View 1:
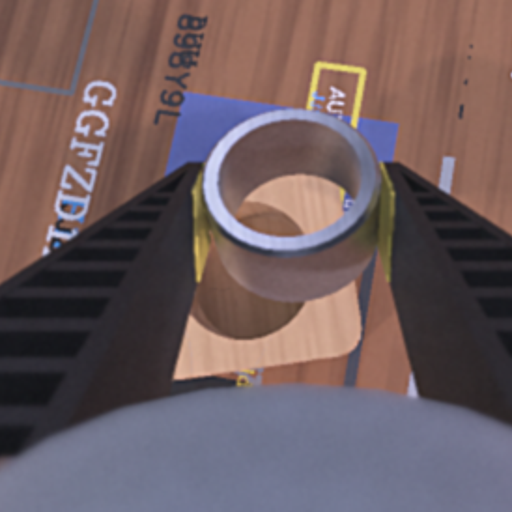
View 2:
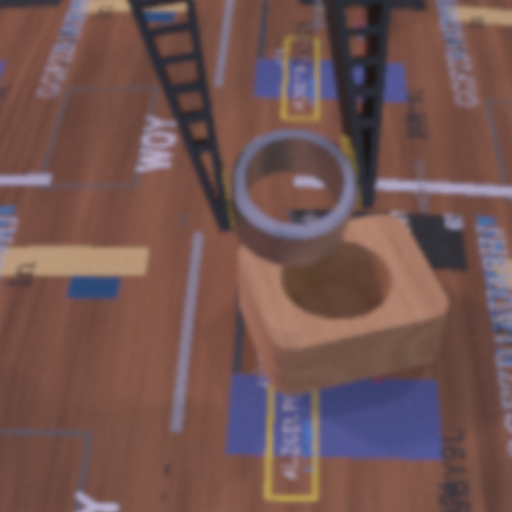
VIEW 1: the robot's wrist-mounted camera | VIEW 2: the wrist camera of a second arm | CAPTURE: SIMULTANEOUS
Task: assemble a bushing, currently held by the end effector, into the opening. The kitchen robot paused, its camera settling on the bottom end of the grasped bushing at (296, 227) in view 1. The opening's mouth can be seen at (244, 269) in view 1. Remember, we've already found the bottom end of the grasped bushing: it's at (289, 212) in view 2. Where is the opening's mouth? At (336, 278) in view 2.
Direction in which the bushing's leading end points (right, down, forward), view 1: [0.08, 0.55, 0.83]

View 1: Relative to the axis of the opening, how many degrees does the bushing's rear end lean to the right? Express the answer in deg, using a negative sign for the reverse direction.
0.2

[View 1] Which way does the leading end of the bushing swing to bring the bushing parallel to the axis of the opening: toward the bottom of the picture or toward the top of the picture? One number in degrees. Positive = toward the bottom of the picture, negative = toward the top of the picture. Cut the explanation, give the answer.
-20.7

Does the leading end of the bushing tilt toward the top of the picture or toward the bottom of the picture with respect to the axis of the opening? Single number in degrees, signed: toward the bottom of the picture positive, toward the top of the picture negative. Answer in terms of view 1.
20.7
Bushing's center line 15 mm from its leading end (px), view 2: (293, 187)

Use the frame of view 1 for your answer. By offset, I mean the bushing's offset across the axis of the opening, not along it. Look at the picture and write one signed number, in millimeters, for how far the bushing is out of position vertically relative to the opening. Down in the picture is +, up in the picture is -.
-4.2 mm

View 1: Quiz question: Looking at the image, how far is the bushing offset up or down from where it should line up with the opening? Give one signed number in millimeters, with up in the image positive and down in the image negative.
+4.2 mm
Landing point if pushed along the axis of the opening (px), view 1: (308, 252)
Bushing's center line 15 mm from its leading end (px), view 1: (290, 187)
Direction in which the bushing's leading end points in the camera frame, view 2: [-0.08, 0.25, 0.96]
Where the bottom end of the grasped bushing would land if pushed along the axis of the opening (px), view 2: (287, 292)
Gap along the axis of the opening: 34.7 mm

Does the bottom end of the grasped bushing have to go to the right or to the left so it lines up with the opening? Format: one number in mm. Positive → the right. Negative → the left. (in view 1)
-16.7

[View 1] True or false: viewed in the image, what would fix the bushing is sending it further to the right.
False
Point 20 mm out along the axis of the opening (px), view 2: (339, 233)

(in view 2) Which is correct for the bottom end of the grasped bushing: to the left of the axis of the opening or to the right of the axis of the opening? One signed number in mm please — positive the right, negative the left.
-15.4
